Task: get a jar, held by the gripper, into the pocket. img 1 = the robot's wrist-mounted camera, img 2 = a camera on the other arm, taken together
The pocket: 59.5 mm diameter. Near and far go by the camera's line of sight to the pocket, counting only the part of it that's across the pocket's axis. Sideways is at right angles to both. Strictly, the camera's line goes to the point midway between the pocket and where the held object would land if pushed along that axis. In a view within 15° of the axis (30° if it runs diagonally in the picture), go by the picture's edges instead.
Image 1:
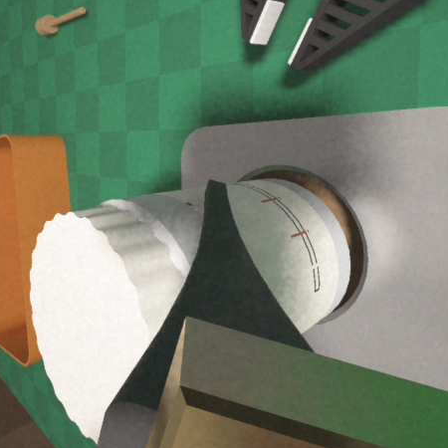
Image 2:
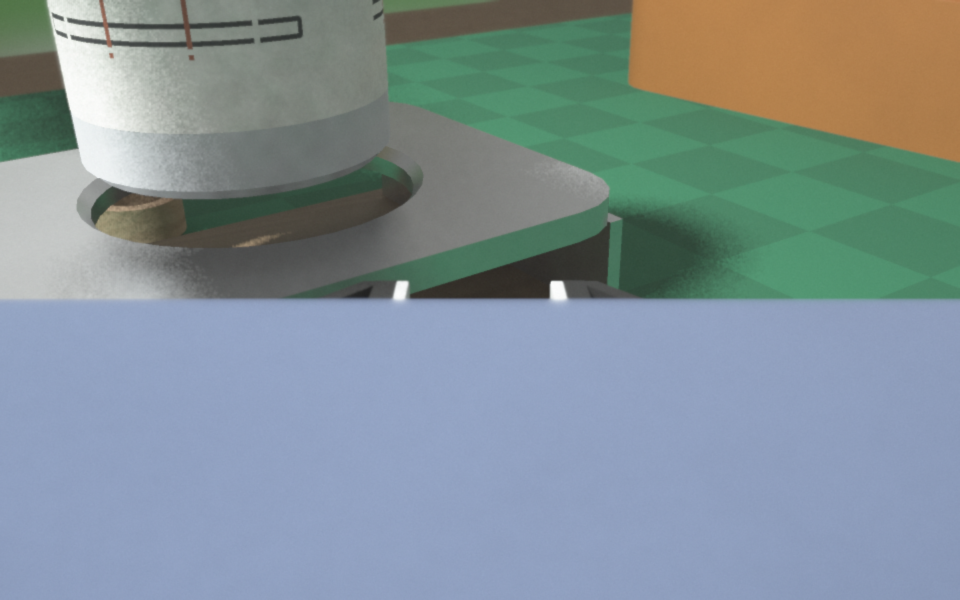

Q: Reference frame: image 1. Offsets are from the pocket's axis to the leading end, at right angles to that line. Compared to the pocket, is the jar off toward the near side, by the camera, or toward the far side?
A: Toward the near side, 1 mm.
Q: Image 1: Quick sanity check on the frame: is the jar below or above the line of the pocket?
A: Below
